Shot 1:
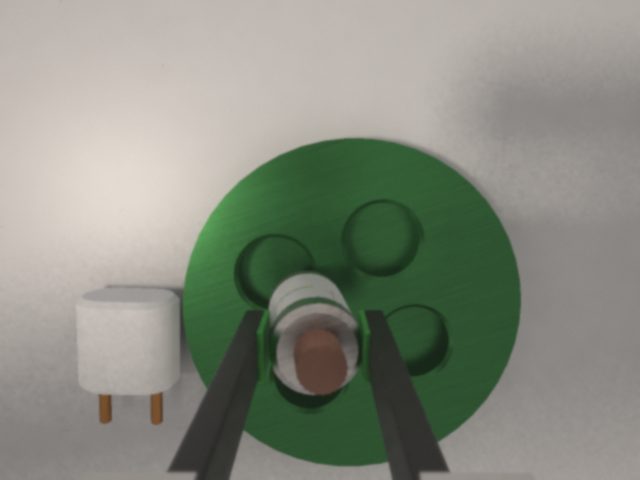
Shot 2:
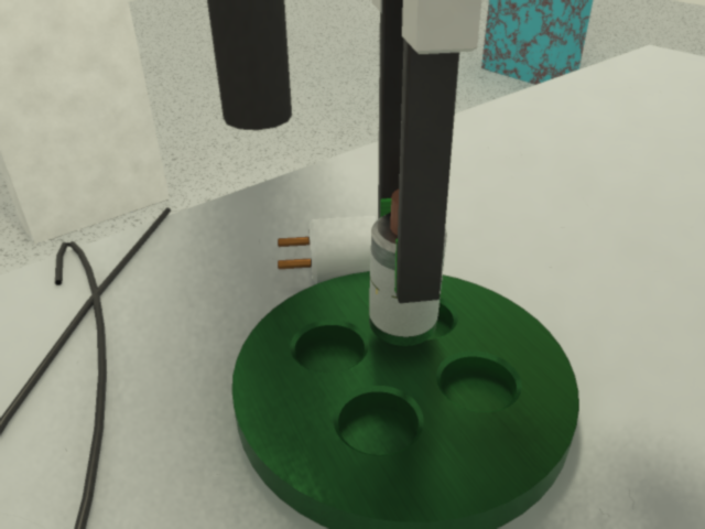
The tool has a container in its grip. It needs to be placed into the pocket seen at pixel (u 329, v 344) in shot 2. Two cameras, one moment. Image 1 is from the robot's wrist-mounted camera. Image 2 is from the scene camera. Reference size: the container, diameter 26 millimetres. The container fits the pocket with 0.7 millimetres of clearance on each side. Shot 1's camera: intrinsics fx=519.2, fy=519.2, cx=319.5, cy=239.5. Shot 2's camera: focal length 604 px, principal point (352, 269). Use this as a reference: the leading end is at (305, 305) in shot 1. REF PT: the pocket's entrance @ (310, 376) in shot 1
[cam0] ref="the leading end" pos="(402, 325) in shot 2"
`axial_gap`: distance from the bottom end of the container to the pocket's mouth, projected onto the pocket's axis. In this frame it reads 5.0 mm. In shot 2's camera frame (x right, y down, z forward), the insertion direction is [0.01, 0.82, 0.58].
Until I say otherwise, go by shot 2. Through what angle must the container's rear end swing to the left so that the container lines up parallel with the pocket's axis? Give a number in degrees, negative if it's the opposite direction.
1
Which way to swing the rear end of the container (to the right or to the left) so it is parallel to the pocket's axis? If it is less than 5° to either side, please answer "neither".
neither
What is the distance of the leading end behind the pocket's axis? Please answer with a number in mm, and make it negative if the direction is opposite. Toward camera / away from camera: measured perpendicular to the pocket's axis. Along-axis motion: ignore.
6.1
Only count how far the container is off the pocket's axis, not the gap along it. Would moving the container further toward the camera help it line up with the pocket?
Yes
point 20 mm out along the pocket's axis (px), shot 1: (310, 400)
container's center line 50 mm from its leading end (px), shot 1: (318, 357)
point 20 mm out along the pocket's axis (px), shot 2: (327, 304)
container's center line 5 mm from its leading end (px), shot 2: (403, 315)
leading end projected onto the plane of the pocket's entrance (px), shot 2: (402, 334)
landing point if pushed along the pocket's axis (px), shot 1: (305, 301)
